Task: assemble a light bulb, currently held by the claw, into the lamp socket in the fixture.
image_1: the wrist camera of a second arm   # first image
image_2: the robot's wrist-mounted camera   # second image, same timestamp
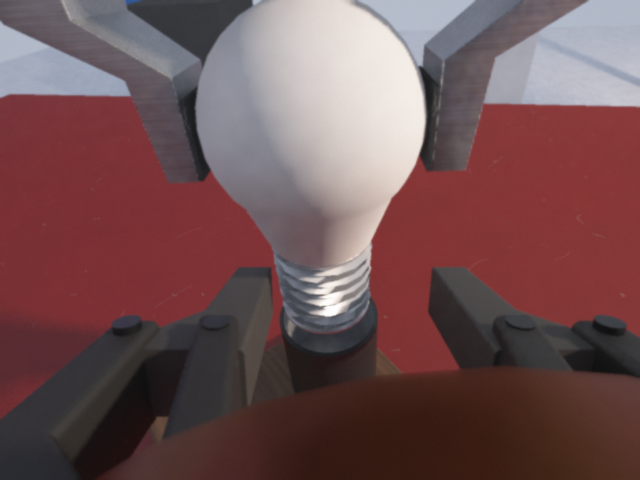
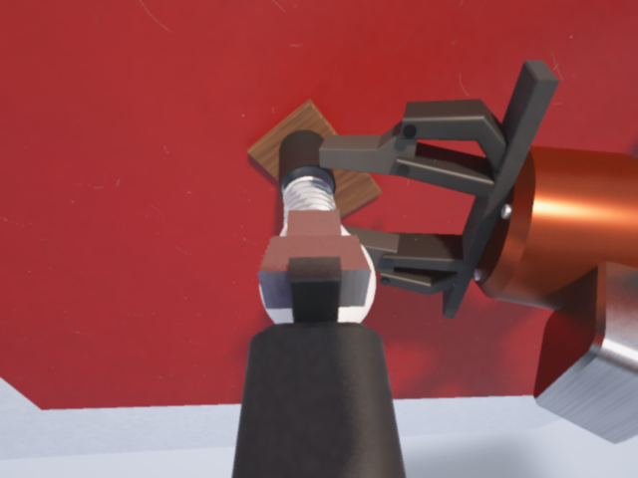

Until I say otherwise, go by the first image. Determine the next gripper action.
It's lined up and straight, so guide it straight in.
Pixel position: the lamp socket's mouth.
(328, 314)
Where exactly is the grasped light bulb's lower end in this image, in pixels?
(326, 301)
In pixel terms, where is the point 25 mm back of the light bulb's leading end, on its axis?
(321, 234)
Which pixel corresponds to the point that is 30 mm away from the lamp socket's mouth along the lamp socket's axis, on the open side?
(322, 236)
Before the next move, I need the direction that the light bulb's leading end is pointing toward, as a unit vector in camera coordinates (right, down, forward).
[0.07, 0.78, 0.62]
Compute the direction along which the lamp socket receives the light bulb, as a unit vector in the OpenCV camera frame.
[0.07, 0.78, 0.62]
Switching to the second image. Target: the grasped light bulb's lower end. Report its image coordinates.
(308, 195)
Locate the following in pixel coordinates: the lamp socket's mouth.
(307, 188)
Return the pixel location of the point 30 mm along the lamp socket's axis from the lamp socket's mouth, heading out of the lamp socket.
(312, 228)
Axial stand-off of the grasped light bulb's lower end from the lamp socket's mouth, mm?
6 mm
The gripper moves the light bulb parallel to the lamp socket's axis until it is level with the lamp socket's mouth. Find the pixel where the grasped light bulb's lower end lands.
(307, 189)
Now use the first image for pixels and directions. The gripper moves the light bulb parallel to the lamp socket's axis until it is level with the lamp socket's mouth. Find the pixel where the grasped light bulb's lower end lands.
(327, 313)
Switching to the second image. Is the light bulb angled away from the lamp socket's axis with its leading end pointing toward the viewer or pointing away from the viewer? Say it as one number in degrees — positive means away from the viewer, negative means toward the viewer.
0
